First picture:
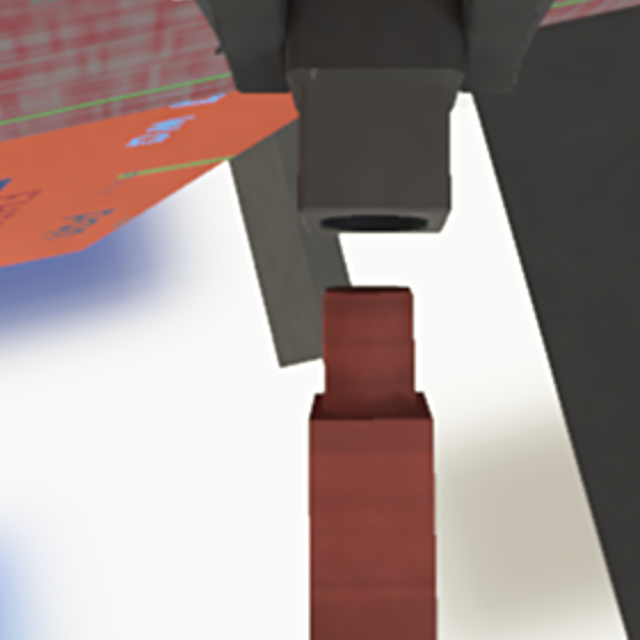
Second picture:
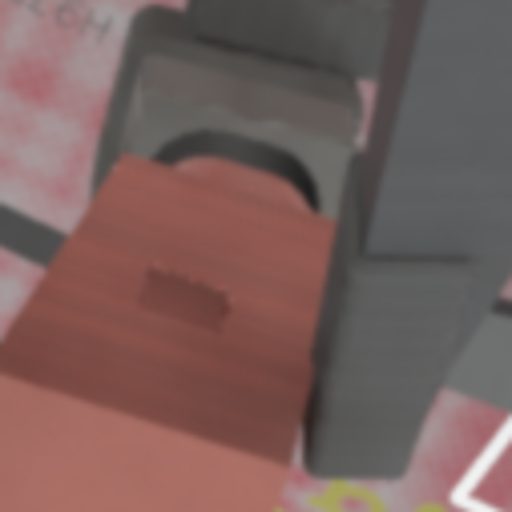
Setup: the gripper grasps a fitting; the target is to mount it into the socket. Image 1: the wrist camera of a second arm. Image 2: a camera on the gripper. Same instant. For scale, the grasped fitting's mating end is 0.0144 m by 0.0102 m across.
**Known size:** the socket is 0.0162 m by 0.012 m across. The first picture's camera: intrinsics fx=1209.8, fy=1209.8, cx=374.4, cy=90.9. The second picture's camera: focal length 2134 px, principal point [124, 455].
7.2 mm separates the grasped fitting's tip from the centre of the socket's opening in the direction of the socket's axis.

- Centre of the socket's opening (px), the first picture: [374, 224]
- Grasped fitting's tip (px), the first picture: [368, 288]
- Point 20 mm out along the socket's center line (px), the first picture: [374, 406]
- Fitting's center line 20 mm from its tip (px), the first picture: [370, 471]
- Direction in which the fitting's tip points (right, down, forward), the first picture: [-0.01, -1.00, 0.09]
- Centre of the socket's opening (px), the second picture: [229, 203]
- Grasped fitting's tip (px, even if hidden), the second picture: [231, 219]
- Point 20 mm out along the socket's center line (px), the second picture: [235, 275]
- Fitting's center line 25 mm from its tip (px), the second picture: [193, 309]
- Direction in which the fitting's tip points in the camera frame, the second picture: [0.16, -0.38, 0.91]
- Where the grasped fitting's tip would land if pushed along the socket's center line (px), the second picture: [229, 194]
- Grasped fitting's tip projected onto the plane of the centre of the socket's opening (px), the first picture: [368, 224]
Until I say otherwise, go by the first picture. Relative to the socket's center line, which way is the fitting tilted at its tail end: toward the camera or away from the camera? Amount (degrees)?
8° away
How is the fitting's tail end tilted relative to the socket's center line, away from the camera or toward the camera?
Away
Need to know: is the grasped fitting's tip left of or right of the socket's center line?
Left
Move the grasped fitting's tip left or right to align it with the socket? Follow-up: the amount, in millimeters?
1 mm right
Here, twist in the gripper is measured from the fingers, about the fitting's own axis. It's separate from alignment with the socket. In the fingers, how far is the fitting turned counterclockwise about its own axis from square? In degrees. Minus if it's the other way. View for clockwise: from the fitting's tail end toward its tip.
-15
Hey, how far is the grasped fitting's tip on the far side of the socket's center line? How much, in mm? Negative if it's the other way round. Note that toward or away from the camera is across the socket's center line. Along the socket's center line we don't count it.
0
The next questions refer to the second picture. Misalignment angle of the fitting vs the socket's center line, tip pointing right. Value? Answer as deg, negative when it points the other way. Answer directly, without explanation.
8
